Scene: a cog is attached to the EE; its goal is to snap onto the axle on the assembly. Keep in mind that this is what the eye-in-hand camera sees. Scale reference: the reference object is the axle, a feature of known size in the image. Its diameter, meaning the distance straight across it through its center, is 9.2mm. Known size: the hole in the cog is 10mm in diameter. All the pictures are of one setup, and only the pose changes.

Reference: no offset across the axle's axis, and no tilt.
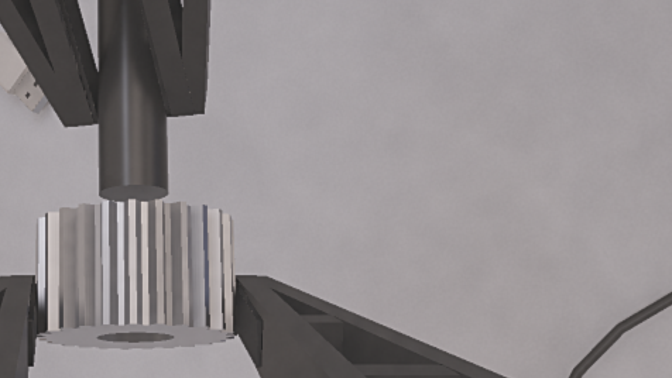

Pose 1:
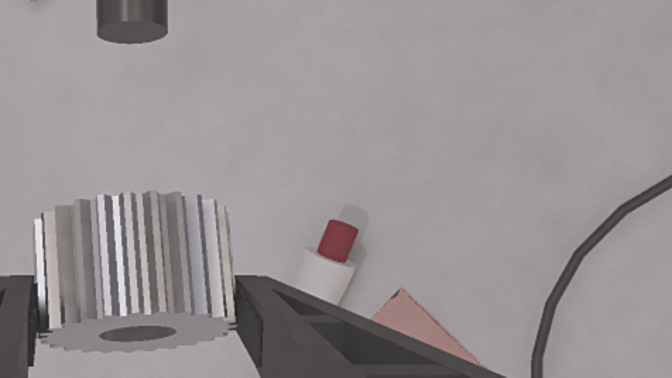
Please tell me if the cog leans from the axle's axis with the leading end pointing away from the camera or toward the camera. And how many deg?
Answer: Away, 7.7°
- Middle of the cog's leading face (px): (129,222)
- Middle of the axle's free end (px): (132,32)

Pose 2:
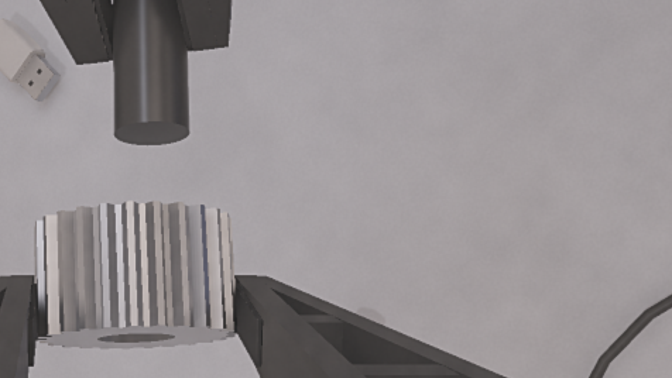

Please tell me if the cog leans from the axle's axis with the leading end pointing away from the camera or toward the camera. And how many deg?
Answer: Toward, 1.7°
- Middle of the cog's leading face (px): (131,224)
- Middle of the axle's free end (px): (151,133)

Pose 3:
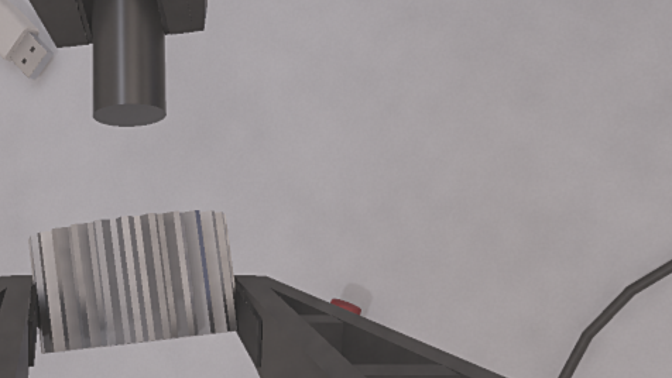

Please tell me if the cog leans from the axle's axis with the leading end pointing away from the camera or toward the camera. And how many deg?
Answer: Toward, 6.4°
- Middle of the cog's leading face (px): (126,227)
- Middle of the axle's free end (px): (129,115)

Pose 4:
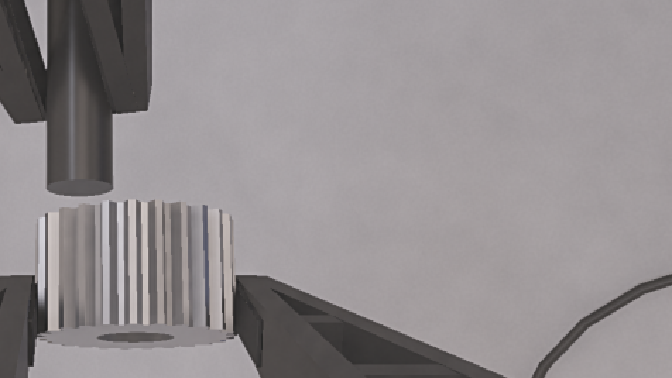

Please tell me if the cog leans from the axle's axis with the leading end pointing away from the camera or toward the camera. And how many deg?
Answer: 0.0°
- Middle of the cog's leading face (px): (133,223)
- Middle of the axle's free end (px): (79,188)

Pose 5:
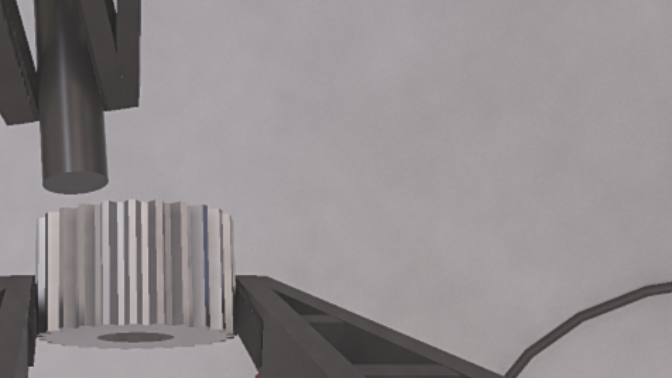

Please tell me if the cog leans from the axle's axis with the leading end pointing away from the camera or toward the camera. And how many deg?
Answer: Toward, 4.9°
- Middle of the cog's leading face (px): (133,223)
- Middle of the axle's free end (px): (75,183)

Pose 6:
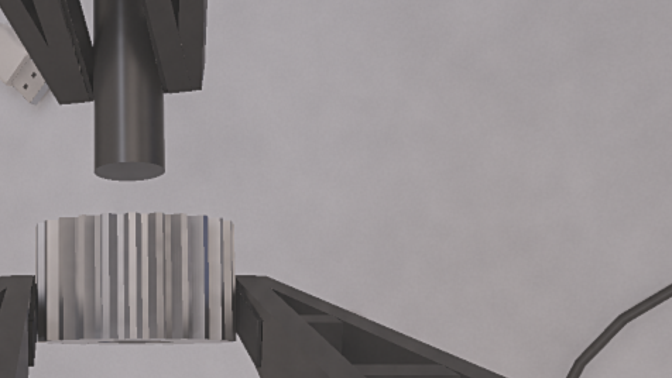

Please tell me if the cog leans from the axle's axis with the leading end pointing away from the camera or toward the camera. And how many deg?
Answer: Toward, 5.4°
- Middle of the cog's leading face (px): (133,226)
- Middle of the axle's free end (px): (129,171)

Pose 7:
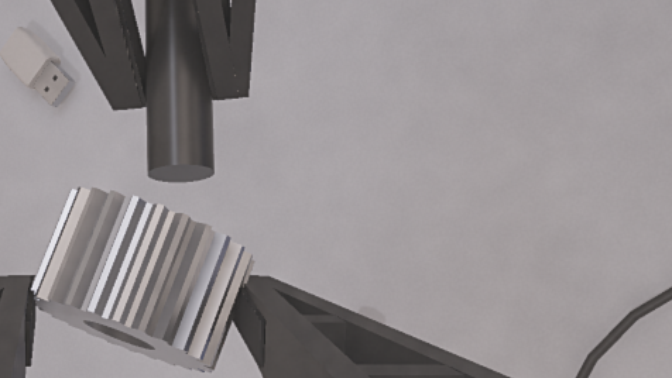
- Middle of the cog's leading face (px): (160,228)
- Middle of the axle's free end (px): (180,173)
